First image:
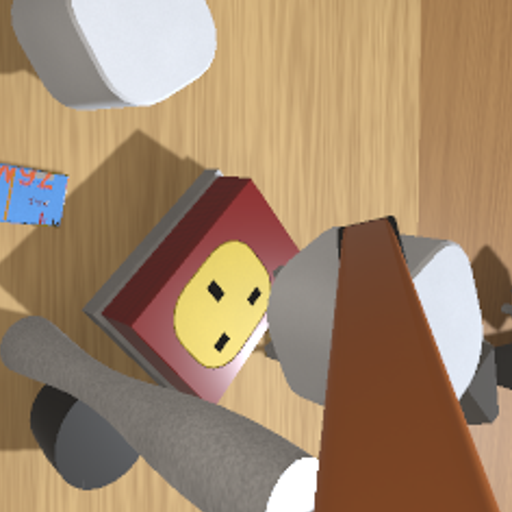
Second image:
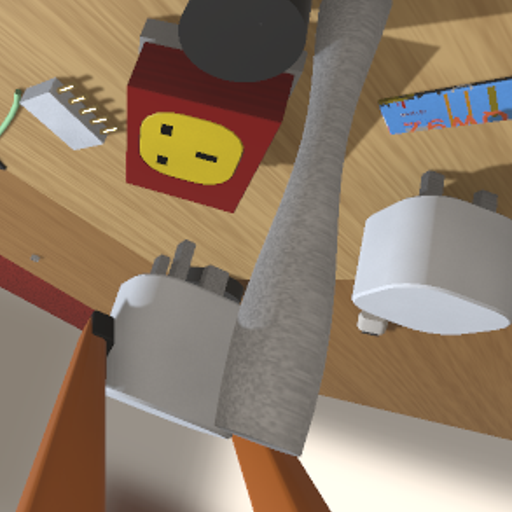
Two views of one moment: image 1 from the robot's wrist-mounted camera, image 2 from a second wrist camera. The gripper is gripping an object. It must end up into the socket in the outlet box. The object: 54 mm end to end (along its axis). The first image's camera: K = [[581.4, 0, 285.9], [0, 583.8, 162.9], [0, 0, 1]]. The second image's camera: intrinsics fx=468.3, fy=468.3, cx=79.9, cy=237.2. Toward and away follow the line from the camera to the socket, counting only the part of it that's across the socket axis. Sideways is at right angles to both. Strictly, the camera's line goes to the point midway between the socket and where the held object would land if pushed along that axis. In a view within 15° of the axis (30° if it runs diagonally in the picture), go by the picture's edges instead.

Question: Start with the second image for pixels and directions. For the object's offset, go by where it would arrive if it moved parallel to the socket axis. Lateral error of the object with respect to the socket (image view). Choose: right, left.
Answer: Right

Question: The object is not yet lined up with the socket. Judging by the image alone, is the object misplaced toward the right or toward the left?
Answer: Toward the right

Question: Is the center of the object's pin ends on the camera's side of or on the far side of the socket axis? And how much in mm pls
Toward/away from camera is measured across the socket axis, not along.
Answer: Camera's side, 0.3 mm

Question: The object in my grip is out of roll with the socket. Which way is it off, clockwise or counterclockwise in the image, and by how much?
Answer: Clockwise, by 17°.

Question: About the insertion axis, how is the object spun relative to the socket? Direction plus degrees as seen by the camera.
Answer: CW 17°

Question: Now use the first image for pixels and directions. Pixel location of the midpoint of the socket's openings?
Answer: (226,303)

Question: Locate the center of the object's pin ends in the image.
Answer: (285,299)

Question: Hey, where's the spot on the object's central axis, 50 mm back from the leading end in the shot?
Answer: (425,336)

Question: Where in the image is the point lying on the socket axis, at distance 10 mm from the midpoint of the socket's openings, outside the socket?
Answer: (243,308)

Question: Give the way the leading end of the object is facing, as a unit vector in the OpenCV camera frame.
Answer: [-0.71, -0.03, 0.70]

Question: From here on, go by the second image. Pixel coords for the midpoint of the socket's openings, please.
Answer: (187,152)

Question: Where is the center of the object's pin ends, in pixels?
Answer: (198,261)

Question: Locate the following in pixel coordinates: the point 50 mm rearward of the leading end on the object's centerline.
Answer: (156,399)

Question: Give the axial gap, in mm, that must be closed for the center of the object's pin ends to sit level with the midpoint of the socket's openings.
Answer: 42.4 mm

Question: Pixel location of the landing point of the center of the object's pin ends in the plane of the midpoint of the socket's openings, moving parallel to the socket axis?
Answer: (228,162)

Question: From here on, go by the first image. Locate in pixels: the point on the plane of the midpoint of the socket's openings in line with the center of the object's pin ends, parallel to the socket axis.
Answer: (203,277)

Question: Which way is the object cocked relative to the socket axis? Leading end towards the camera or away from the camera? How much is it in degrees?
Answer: 0 deg
